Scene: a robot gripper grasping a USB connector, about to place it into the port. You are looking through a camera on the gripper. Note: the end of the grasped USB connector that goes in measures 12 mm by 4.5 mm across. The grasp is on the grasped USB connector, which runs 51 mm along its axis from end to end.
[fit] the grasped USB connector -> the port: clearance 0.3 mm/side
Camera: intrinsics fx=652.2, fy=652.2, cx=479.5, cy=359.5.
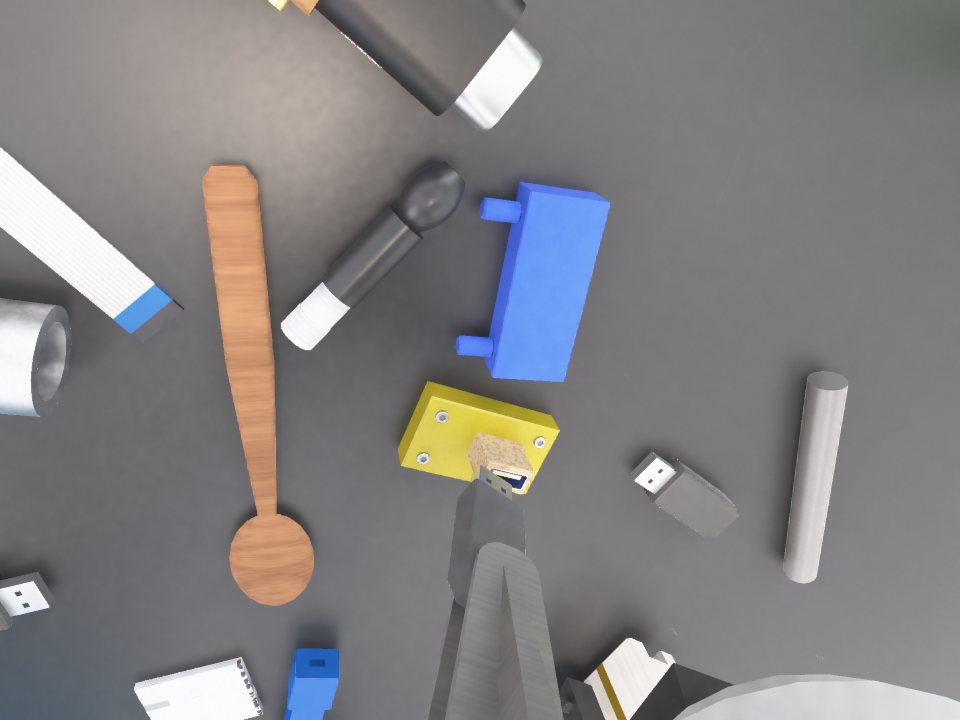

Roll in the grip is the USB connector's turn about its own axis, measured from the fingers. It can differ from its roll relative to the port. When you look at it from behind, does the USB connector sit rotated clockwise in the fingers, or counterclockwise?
clockwise

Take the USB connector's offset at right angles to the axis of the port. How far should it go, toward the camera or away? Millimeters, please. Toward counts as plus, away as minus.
-5.3 mm

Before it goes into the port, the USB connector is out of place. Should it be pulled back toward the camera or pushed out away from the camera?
Pushed out

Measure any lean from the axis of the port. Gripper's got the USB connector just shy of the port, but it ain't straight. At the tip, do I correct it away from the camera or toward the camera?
Toward

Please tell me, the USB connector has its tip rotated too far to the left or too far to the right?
Too far to the right.

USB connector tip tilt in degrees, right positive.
12

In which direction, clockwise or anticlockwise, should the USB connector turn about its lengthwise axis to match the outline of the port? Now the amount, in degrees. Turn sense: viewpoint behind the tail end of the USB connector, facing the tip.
14° anticlockwise

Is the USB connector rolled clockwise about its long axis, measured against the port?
yes

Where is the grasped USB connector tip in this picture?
(491, 479)

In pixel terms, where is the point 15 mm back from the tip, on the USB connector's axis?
(490, 510)

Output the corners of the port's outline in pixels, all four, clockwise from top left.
(491, 467), (527, 476), (520, 489), (484, 481)

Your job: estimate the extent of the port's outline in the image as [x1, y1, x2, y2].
[484, 467, 527, 489]

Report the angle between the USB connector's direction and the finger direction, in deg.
0

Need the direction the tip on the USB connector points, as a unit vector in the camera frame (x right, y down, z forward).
[0.04, -0.39, 0.92]

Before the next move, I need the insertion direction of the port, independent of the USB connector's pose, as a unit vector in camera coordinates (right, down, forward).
[-0.21, -0.45, 0.87]

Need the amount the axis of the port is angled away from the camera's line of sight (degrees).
40

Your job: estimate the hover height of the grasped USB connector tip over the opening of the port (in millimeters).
4.2

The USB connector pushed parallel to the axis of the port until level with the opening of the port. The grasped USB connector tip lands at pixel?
(488, 471)

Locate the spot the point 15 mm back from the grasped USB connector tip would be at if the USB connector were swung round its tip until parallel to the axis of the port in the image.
(504, 512)
